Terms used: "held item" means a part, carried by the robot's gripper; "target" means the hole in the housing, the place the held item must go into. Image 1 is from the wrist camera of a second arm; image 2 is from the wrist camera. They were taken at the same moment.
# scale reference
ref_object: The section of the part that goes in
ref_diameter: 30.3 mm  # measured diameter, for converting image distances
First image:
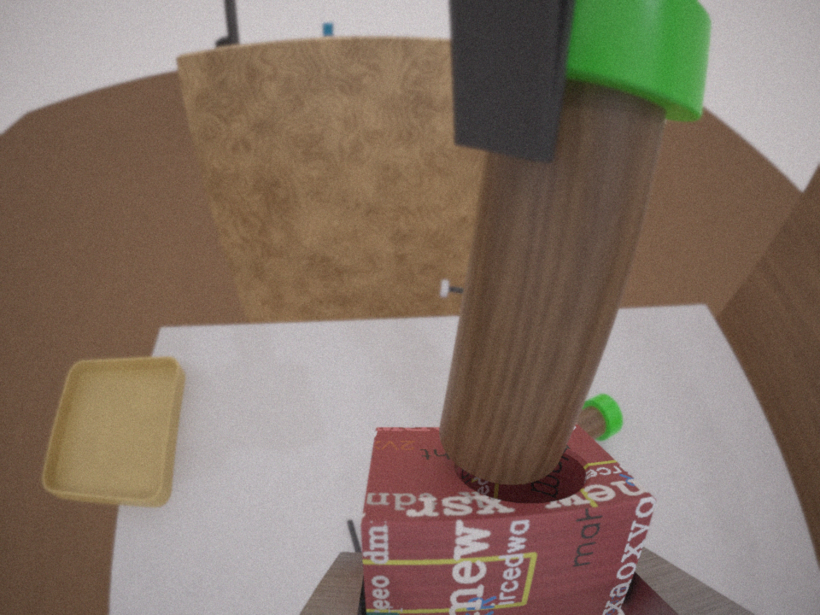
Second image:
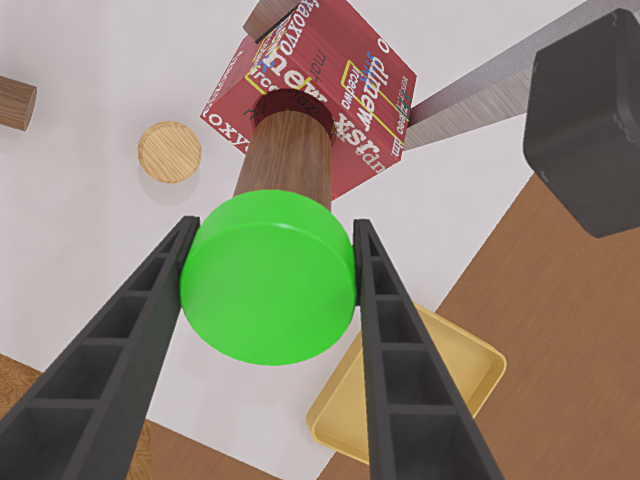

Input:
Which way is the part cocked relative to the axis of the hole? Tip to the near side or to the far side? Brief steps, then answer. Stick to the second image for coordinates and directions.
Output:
If it were straight, the part would be seen about 43° from end-on
It's seen about 23° from end-on
Its back end leans 43 - 23 = 20° to the near side, so its tip points to the far side
Final answer: far side

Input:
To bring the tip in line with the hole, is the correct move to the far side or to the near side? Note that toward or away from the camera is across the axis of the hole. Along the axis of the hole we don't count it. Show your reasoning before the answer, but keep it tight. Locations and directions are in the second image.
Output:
The second image: tip at (290, 150), hole at (293, 125)
The first image: tip at (501, 436), hole at (523, 466)
Let g be the gap along the axis, d the offset away from the second image's camera, and s the offset to the right in the second image
s ≈ 2.3 mm
In the second image it looks 8.7 mm out along the axis: 0.65 g + 0.76 d - 0.01 s = 8.7
In the first image it looks 6.9 mm out along the axis: 0.89 g + 0.33 d - 0.32 s = 6.9
Solving: g = 6.3 mm, d = 6.1 mm
Final answer: near side

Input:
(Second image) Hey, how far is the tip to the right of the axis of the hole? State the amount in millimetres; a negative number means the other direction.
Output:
2.3

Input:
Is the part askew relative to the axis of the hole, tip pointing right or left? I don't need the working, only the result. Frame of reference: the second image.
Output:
left
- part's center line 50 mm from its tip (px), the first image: (556, 230)
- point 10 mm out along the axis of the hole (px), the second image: (286, 143)
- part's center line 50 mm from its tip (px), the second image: (280, 215)
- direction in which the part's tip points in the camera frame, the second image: [0.01, -0.51, 0.86]
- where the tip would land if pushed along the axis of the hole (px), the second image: (294, 139)
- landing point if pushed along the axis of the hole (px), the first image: (499, 459)
